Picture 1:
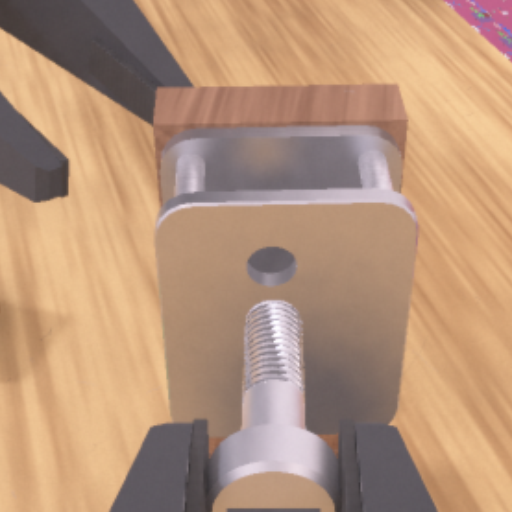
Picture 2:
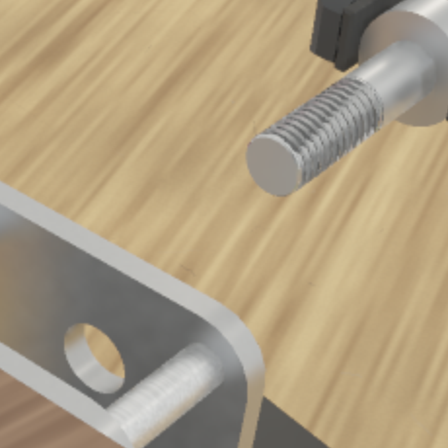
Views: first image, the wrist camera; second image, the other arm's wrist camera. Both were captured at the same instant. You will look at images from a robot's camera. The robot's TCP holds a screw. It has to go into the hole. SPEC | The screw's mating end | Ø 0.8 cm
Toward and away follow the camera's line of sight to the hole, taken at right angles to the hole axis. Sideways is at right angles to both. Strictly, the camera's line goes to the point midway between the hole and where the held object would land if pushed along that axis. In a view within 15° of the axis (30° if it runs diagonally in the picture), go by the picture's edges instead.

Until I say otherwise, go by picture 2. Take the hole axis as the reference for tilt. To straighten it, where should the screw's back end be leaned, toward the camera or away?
It should be leaned away from the camera.
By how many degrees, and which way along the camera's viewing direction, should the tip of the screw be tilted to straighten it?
4° toward the camera
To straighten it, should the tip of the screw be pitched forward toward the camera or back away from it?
The tip should be pitched forward toward the camera.
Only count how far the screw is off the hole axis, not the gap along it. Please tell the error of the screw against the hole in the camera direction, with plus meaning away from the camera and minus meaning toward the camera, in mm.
-9.4 mm
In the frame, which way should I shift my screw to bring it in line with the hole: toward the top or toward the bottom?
bottom
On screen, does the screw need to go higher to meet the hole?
No
